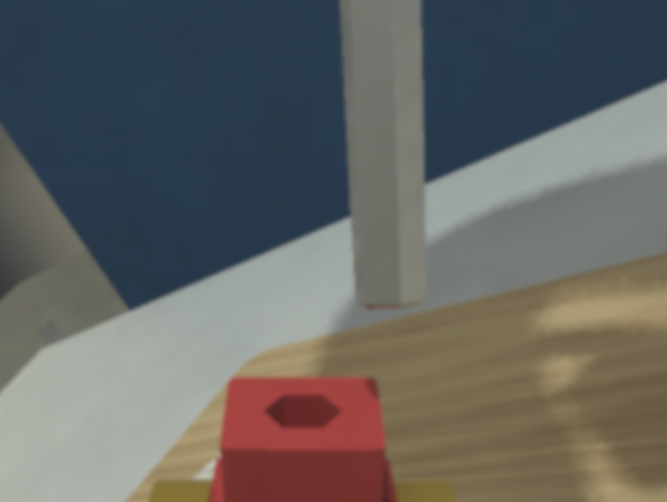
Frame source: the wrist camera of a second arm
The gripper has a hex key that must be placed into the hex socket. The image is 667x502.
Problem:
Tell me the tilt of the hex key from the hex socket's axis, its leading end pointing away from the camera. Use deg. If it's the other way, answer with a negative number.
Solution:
-14

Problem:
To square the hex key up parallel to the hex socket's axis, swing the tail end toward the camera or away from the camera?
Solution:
toward

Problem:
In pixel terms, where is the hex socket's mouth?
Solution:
[302, 410]

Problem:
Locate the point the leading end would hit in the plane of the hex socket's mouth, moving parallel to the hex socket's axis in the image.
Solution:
[384, 409]

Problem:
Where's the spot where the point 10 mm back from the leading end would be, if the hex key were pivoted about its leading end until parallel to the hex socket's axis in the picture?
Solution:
[399, 150]

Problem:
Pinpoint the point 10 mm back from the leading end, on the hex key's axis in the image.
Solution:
[385, 145]

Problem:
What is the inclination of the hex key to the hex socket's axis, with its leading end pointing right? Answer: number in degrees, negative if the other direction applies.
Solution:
5

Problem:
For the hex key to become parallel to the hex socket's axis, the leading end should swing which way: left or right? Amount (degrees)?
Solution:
5° left

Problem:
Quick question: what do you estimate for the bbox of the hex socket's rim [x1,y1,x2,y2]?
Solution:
[265, 394, 340, 428]

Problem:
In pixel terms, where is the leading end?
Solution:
[390, 304]

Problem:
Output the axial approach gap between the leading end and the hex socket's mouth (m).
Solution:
0.008

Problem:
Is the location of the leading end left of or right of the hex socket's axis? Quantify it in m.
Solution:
0.006 m right

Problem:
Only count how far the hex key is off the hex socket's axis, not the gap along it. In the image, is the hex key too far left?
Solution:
No

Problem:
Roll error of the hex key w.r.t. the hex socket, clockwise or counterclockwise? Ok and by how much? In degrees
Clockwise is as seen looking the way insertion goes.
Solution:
19° clockwise
